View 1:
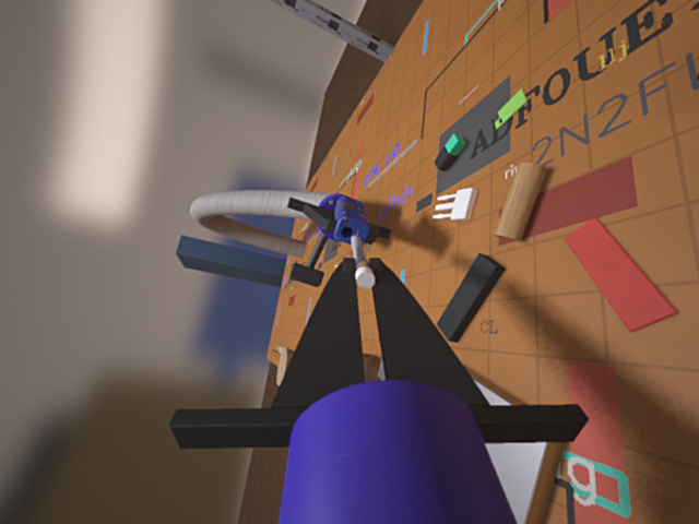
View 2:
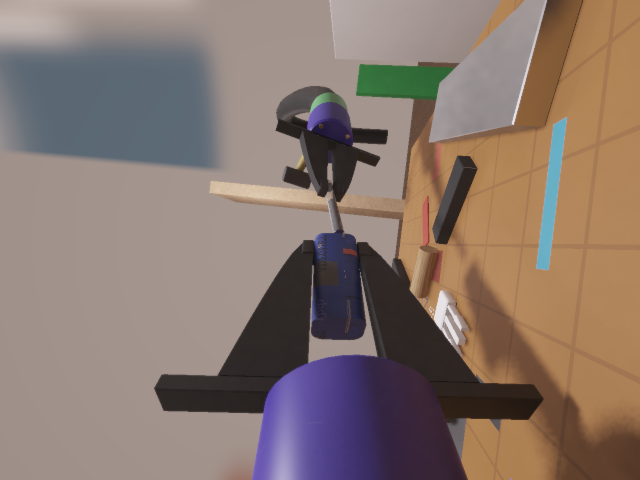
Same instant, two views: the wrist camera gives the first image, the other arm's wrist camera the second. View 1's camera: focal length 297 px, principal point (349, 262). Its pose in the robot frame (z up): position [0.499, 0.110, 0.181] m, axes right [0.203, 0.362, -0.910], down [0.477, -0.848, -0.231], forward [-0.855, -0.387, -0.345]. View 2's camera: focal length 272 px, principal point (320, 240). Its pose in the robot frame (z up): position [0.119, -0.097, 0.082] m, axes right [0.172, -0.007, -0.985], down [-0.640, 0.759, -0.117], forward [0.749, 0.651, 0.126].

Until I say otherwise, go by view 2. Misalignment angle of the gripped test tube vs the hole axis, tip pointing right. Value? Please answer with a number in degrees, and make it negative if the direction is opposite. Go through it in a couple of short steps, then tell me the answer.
Tip at (339, 233)
50 mm back along its center line: (332, 204)
If it were straight, that would be at (336, 195)
The difference has a component of 4.8 px left
At about 1.14 px/mm, that's 4.8 / 1.14 = 4.2 mm
Its tail end leans asin(4.2 / 50) = 5° that way, so its tip points right
Answer: 5
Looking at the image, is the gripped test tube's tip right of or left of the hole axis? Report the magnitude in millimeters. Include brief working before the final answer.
Tip at (339, 233), hole at (329, 242)
Gap along the axis ≈ 10.2 mm
Pushed straight in, it lands at (339, 243)
Its miss has a component of 10.0 px right
Scale that way ≈ 1.42 px/mm
Offset = 10.0 / 1.42 = 7.0 mm
Answer: Right, 7.0 mm
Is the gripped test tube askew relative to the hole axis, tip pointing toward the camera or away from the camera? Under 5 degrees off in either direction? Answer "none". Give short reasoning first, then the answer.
Tip at (339, 233)
50 mm back along its center line: (332, 204)
If it were straight, that would be at (336, 195)
The difference has a component of 8.3 px away from the camera
At about 0.94 px/mm, that's 8.3 / 0.94 = 8.8 mm
Its tail end leans asin(8.8 / 50) = 10° that way, so its tip points toward the camera
Answer: Toward
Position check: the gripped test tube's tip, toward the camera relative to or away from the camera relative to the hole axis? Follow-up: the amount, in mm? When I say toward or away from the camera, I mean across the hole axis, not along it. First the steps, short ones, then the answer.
View 2: tip at (339, 233), hole at (329, 242)
View 1: tip at (355, 239), hole at (347, 232)
Let g be the gap along the axis, d the offset away from view 2's camera, and s the offset to the right in view 2
s ≈ 7.1 mm
In view 2 it looks 6.6 mm out along the axis: 0.7 g - 0.72 d + 0.02 s = 6.6
In view 1 it looks 6.6 mm across the axis (right is positive): 0.49 d + 0.87 s = 6.6
Solving: g = 10.1 mm, d = 0.9 mm
Answer: Away, 0.9 mm
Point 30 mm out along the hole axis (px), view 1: (348, 247)
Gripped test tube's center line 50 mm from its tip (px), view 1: (359, 255)
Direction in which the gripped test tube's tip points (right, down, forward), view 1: [-0.04, -0.29, 0.96]
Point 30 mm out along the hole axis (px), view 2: (329, 216)
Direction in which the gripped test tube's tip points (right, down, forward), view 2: [0.06, 0.54, -0.84]
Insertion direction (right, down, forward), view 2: [-0.01, 0.69, -0.73]
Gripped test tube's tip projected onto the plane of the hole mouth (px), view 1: (355, 235)
